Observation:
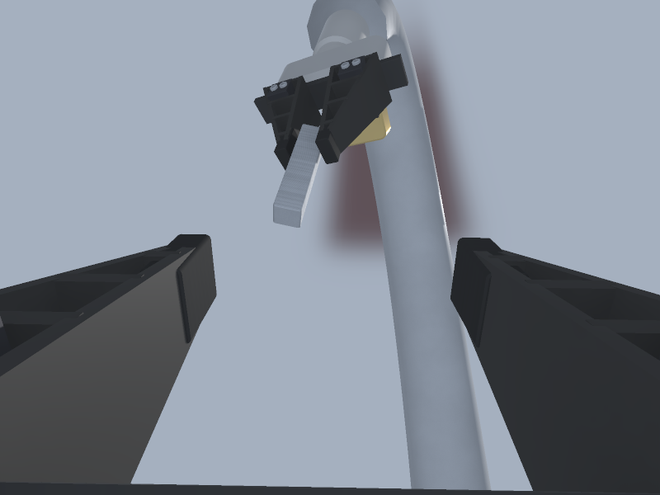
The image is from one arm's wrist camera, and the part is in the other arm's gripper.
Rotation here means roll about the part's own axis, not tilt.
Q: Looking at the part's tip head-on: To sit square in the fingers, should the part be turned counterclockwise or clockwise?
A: Counterclockwise

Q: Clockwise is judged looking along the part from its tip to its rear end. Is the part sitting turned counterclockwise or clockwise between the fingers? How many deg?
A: Clockwise, 29 degrees

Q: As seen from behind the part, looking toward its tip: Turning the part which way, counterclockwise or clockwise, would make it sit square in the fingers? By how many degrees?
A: Clockwise, 29 degrees
